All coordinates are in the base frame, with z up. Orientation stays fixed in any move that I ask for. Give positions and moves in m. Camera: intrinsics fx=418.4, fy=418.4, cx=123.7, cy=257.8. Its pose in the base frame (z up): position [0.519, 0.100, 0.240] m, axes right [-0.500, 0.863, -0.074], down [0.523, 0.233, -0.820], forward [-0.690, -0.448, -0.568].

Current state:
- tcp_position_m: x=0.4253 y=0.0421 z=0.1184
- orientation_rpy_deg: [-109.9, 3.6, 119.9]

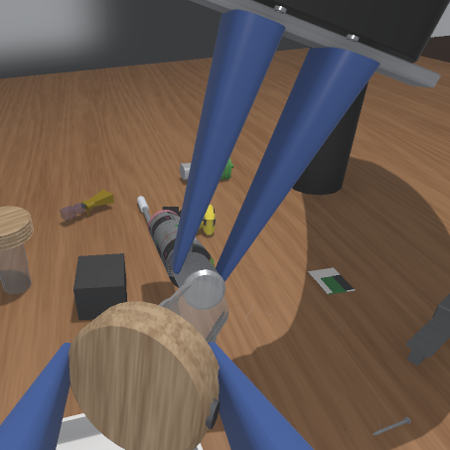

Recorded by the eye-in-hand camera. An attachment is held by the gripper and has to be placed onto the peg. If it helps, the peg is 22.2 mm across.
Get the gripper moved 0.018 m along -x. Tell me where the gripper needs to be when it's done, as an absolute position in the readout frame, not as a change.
x=0.4073 y=0.0421 z=0.1184
